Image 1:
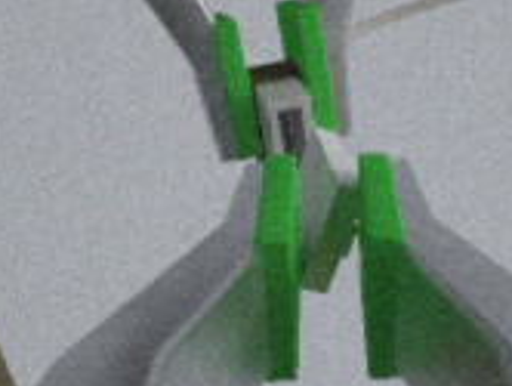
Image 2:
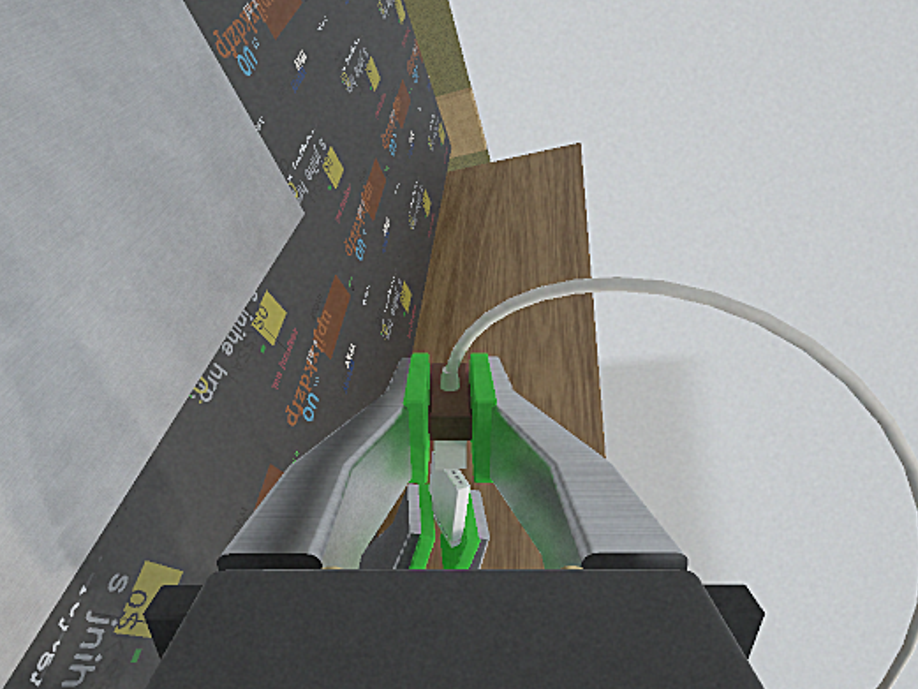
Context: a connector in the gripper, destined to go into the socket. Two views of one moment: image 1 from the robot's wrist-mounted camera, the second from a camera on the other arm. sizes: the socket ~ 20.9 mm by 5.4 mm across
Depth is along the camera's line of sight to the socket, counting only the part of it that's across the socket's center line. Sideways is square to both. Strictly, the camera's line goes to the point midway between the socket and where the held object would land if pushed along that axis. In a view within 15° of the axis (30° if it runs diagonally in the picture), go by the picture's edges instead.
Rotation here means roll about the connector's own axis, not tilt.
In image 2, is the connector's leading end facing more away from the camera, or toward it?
Toward
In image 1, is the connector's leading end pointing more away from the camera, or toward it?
Away
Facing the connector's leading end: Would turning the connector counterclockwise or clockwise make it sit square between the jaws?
Clockwise
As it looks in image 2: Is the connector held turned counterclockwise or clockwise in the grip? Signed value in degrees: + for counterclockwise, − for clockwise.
21.3
